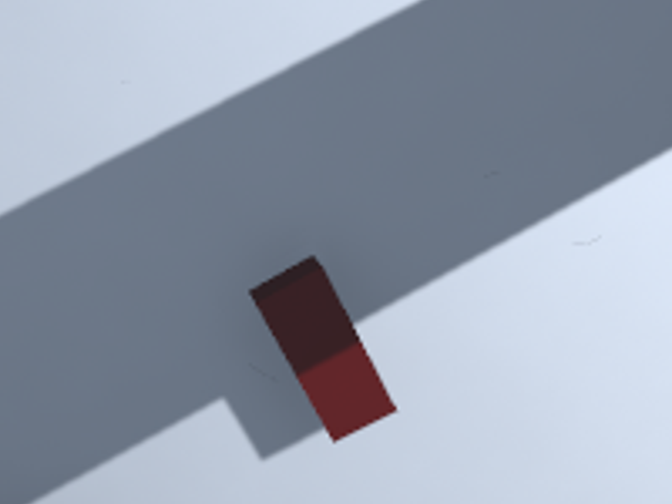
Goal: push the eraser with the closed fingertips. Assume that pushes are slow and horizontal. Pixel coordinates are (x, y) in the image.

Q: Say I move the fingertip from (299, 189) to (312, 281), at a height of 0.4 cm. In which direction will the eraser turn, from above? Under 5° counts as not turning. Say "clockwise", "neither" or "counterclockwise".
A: neither

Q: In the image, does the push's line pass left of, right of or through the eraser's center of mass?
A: Through it

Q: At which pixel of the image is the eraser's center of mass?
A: (323, 351)

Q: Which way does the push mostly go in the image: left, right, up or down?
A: down
